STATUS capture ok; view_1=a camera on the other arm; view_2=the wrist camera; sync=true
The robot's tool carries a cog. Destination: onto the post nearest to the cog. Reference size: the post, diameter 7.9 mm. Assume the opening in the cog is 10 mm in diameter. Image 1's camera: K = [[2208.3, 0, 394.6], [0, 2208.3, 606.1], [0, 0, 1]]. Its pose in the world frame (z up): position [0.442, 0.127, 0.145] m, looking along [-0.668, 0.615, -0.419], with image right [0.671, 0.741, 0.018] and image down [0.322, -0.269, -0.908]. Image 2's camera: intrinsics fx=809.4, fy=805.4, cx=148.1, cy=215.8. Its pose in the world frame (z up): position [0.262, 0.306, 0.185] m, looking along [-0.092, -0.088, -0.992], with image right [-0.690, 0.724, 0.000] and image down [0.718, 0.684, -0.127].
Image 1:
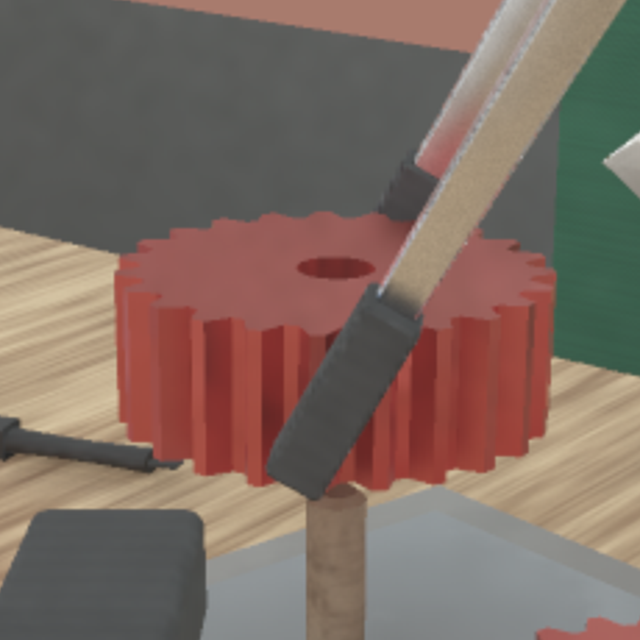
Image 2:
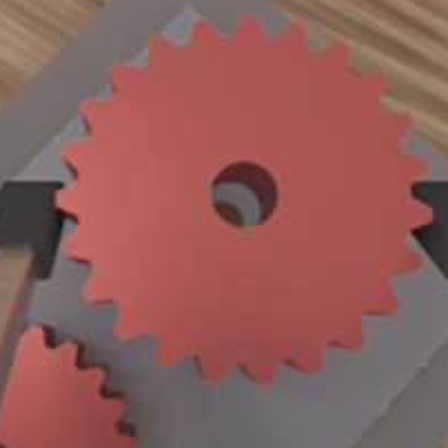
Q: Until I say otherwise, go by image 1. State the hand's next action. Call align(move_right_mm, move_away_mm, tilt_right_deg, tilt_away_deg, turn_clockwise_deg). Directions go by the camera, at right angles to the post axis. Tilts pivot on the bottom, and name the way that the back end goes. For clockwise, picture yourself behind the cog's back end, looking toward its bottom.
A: align(0.4, -0.5, 0, 0, 0)
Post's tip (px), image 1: x=336, y=490
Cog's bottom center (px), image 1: x=334, y=413
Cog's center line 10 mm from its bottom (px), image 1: x=335, y=338
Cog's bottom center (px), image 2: x=230, y=211
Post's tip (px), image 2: x=222, y=221
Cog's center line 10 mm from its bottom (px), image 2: x=237, y=203
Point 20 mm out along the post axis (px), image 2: x=234, y=206
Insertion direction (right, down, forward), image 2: [0.00, 0.13, 0.99]
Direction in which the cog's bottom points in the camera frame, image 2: [0.00, 0.12, 0.99]
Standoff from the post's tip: 10.5 mm
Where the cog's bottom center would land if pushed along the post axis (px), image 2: x=225, y=219
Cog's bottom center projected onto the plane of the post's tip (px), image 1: x=333, y=488
